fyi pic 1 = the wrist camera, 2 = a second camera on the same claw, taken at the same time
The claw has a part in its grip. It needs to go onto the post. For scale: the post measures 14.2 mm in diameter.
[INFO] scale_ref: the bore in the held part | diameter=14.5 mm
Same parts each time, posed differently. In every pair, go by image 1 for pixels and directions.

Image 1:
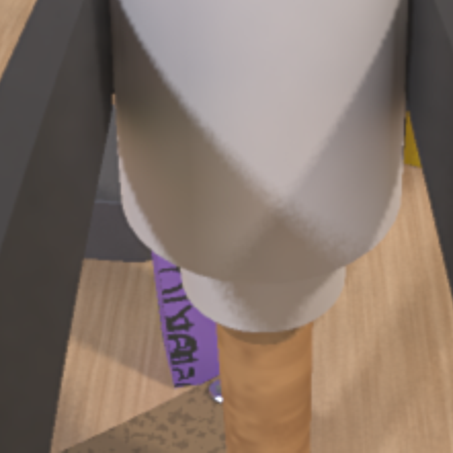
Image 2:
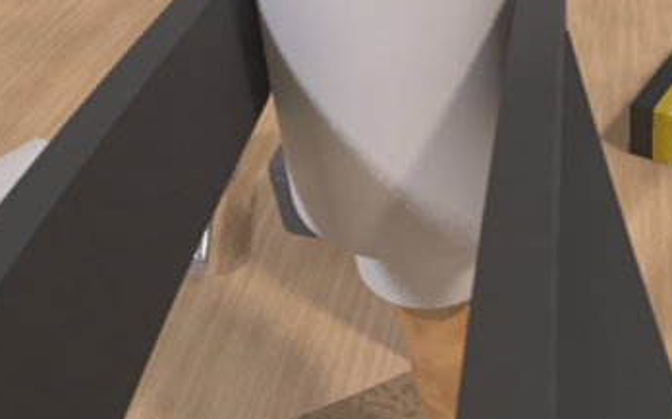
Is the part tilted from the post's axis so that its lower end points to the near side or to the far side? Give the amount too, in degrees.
0°
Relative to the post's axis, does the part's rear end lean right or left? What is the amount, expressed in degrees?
0°
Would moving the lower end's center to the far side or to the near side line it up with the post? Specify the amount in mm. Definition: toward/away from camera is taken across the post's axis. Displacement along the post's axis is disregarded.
0.0 mm
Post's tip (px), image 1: [264, 308]
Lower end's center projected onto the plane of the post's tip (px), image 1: [264, 308]

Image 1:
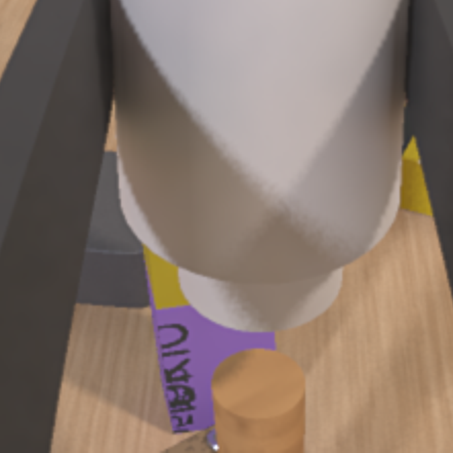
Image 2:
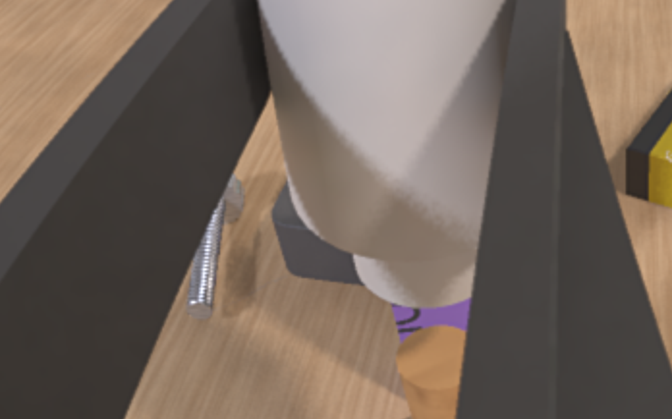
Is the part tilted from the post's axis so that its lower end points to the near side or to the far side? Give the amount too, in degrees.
0°
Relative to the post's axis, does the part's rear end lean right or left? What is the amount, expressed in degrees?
Right, 1°
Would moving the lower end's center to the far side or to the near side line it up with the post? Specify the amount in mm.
Near side, 3.2 mm
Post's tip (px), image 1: [258, 382]
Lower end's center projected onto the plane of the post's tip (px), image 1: [263, 366]

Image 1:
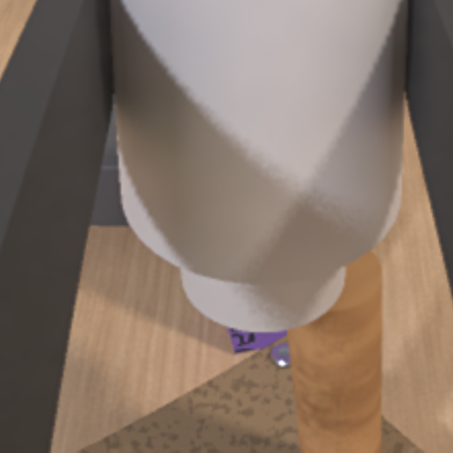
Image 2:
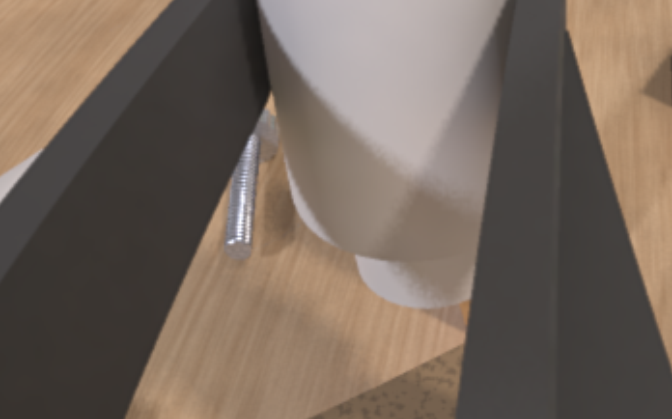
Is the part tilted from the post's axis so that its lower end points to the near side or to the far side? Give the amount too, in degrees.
Near side, 3°
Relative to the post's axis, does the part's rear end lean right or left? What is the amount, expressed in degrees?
Right, 4°
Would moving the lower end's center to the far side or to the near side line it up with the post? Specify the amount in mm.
Far side, 0.2 mm
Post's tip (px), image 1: [331, 273]
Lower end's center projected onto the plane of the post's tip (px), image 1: [263, 278]
